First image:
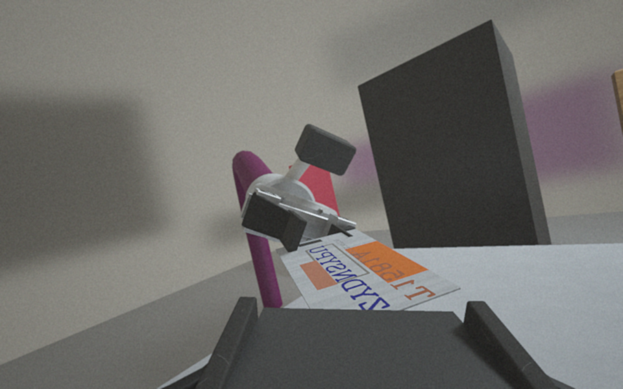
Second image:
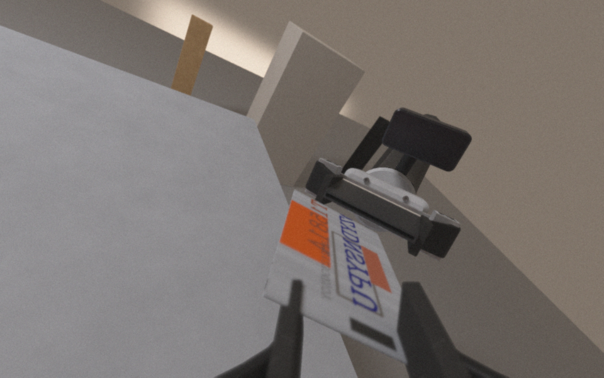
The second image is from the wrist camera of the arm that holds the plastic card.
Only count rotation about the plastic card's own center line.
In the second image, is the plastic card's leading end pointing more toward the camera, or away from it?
away
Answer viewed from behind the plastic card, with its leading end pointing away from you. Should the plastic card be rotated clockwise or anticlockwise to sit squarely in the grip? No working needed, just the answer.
anticlockwise
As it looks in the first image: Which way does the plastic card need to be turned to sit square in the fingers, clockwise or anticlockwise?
clockwise
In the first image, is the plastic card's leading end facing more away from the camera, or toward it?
toward
